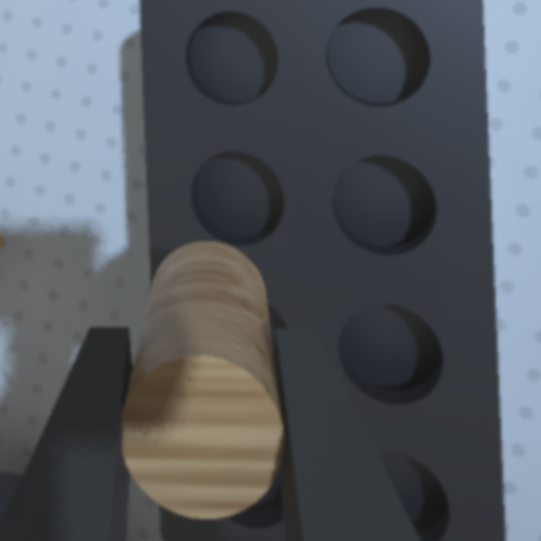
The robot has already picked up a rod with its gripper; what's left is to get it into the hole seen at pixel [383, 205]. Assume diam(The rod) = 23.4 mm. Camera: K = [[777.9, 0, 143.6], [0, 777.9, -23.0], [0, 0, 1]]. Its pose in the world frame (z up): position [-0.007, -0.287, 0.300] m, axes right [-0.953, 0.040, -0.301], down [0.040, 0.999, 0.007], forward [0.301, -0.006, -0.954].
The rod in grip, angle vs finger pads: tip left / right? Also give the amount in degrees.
2° right

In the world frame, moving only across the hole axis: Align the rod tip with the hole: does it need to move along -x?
yes

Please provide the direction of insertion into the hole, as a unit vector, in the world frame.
[0.00, 0.00, -1.00]

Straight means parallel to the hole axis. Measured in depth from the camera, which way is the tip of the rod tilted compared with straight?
Away from the camera

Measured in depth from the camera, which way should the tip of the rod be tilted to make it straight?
Toward the camera

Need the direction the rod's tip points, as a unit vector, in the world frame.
[0.20, -0.01, -0.98]

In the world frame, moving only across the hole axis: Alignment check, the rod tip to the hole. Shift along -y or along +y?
+y

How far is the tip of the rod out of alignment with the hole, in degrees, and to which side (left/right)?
11 degrees, left

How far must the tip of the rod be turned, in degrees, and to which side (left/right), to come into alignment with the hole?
11 degrees, right
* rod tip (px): [208, 298]
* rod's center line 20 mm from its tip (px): [205, 344]
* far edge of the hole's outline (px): [369, 252]
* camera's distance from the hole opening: 24.4 cm
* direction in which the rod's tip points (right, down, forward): [0.10, -0.01, 0.99]
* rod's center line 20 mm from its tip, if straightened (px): [183, 342]
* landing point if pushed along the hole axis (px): [266, 193]
